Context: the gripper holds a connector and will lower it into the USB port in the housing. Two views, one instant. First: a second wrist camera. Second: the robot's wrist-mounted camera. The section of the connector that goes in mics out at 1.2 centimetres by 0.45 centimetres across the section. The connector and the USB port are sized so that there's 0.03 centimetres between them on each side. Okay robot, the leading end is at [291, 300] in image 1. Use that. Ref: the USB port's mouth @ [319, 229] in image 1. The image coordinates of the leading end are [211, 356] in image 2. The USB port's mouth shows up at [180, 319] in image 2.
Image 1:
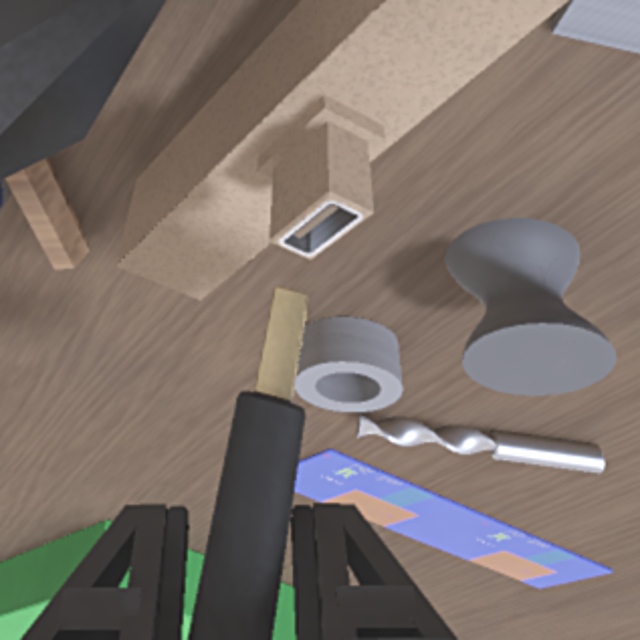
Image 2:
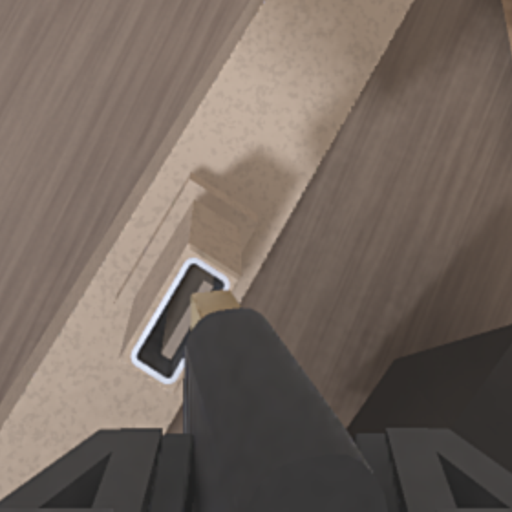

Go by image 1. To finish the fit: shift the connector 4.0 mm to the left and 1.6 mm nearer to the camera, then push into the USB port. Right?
No. That move goes the wrong way. Tilt the connector's back end 10° to the right and 15° nearer to the camera, pivoting on its leading end. Twist it 33° clockwise, as seen from its back end. Shift the connector 4.0 mm to the right and 1.6 mm nearer to the camera. Then slide it straight in.
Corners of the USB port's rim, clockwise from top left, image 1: [281, 242], [331, 202], [360, 215], [309, 254]
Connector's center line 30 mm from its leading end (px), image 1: [238, 601]
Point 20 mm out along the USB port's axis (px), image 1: [321, 379]
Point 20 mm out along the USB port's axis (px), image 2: [165, 457]
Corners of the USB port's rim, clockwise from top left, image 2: [191, 260], [226, 283], [170, 380], [134, 357]
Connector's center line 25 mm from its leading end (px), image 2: [260, 481]
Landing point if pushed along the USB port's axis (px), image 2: [213, 302]
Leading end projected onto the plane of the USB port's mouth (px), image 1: [292, 234]

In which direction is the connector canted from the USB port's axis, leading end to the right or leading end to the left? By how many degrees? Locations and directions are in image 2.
Left, 8°

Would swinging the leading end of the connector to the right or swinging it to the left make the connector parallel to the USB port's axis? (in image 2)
Right

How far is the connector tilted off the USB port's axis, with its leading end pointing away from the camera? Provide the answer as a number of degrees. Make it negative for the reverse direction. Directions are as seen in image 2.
16

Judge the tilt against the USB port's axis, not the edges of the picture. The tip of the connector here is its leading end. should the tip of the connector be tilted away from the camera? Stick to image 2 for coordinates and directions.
no
